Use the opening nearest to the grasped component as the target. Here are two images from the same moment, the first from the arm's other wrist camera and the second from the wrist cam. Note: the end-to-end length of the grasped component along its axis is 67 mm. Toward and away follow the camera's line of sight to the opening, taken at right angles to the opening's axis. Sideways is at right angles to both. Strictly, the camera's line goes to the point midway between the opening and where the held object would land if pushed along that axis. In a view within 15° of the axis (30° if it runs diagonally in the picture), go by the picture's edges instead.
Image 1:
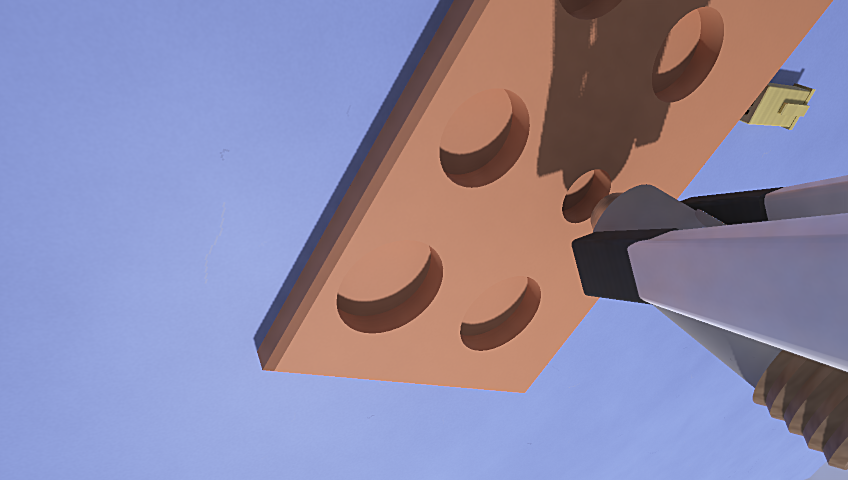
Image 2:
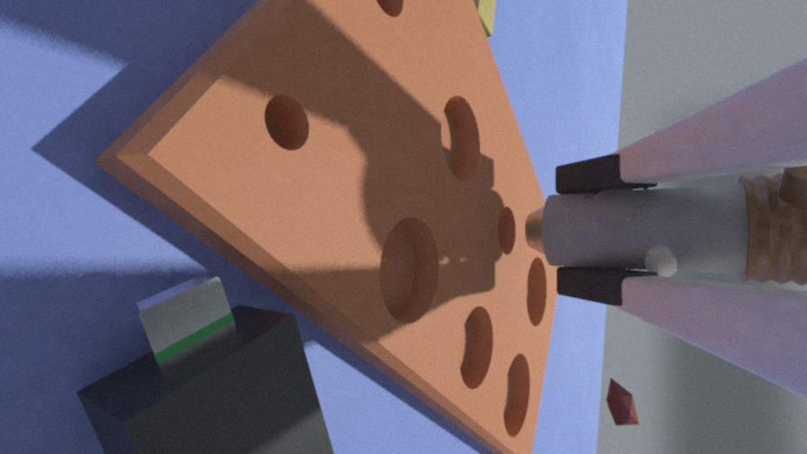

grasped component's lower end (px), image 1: (607, 211)
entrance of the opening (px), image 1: (586, 197)
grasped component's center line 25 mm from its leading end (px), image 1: (686, 266)
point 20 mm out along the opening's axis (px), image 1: (643, 236)
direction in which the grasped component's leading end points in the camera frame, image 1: [-0.44, -0.53, 0.72]
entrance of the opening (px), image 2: (507, 230)
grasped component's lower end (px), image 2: (530, 230)
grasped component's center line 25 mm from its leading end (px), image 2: (617, 229)
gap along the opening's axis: 8 mm
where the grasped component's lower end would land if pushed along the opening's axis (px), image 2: (507, 230)
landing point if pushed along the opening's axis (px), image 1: (586, 197)
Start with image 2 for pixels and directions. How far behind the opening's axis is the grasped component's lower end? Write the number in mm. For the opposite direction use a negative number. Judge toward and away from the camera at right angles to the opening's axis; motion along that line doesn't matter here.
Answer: 0
